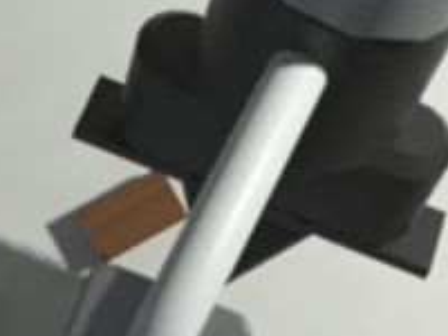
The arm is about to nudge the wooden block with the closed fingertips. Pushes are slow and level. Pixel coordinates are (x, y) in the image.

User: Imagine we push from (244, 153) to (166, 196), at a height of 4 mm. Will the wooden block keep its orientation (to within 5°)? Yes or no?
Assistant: Yes
